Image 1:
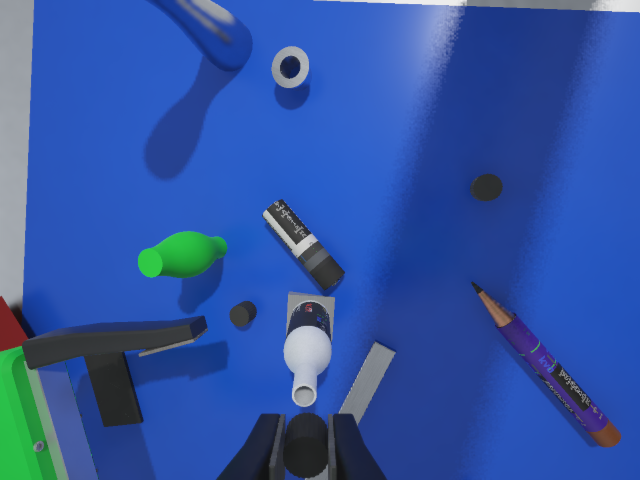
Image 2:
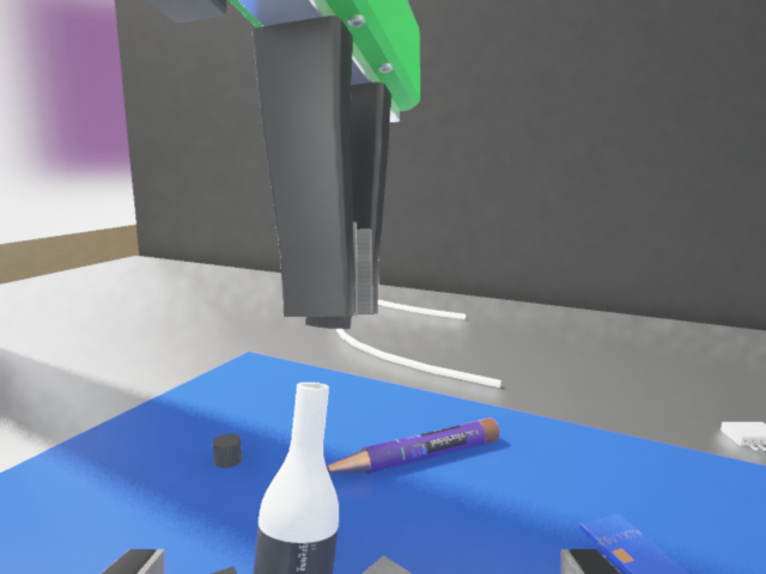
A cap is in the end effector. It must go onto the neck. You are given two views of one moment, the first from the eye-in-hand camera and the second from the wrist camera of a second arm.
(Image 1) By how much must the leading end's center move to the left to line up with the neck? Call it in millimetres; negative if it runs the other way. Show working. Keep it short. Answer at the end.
Leading end at x=307, y=431, neck at x=304, y=395
Gap along the axis ≈ 20.3 mm
Pushed straight on, it lands at x=308, y=400
Its miss has a component of 4.9 px to the right
Scale that way ≈ 2.35 px/mm
Offset = 4.9 / 2.35 = 2.1 mm
Final answer: 2.1
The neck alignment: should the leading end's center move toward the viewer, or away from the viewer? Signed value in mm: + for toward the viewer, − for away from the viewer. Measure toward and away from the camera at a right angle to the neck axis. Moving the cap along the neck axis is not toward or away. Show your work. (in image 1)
Image 1: leading end at x=307, y=431, neck at x=304, y=395
Image 2: leading end at x=327, y=326, neck at x=313, y=385
Let g be the gap along the axis, d the offset away from image 1's camera, and s the offset to the right in image 1
s ≈ 2.1 mm
In image 1 it looks 12.1 mm out along the axis: 0.51 g + 0.86 d - 0.01 s = 12.1
In image 2 it looks 20.1 mm out along the axis: 0.98 g - 0.09 d + 0.18 s = 20.1
Solving: g = 20.3 mm, d = 2.0 mm
Final answer: 2.0
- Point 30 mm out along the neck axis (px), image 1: x=300, y=444
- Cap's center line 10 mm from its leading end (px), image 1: x=306, y=451
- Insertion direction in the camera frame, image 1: [0.00, -0.12, 0.99]
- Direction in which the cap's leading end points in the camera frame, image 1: [0.00, -0.12, 0.99]
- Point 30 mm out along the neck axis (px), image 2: x=322, y=297
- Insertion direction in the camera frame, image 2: [-0.11, 0.99, 0.00]
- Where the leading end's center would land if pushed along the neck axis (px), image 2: x=321, y=385
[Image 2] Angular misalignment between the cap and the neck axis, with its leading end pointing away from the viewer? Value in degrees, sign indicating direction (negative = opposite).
0
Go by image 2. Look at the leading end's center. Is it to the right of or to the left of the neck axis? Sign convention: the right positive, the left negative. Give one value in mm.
2.7
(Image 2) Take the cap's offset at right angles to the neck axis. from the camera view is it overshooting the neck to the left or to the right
to the right
